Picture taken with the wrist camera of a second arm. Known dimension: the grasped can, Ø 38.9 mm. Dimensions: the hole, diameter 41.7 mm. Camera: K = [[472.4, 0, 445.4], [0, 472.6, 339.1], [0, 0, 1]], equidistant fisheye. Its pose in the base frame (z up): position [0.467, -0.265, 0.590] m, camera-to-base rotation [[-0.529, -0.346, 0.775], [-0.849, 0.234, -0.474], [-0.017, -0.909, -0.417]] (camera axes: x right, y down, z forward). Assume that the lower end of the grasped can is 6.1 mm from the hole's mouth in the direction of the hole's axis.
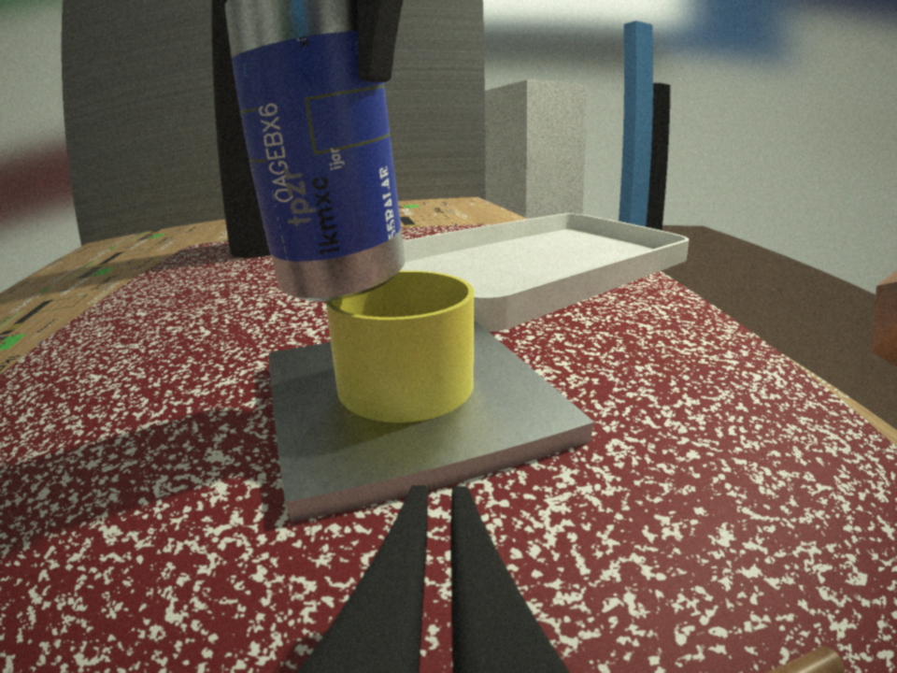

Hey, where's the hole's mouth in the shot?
[399, 291]
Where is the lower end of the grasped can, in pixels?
[342, 274]
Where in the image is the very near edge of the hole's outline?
[405, 316]
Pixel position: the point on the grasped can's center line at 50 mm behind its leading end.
[313, 107]
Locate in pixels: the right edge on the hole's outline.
[467, 286]
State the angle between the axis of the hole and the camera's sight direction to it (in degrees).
71°
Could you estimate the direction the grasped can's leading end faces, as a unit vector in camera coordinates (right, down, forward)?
[0.08, 0.84, 0.53]
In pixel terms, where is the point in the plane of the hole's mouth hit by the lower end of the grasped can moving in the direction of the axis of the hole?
[344, 293]
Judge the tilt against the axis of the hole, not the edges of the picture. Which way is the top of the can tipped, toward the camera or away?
toward
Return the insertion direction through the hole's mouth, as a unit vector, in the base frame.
[0.00, 0.00, -1.00]
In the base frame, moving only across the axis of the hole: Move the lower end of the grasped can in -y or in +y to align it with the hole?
-y
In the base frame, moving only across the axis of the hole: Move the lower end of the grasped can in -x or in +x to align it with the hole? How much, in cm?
-x, 0.9 cm
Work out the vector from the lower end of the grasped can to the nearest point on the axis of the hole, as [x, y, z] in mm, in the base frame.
[-8.8, -14.6, 0.0]
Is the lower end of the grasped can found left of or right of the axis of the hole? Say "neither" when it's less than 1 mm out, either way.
left
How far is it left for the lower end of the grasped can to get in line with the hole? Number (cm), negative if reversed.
-1.7
